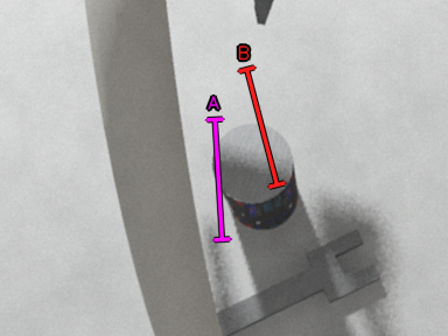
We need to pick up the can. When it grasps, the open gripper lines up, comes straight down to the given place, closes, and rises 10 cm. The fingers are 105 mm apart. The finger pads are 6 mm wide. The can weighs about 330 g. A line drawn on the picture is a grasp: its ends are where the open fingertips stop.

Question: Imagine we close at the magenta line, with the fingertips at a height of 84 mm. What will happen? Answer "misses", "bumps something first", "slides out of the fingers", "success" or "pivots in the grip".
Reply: slides out of the fingers
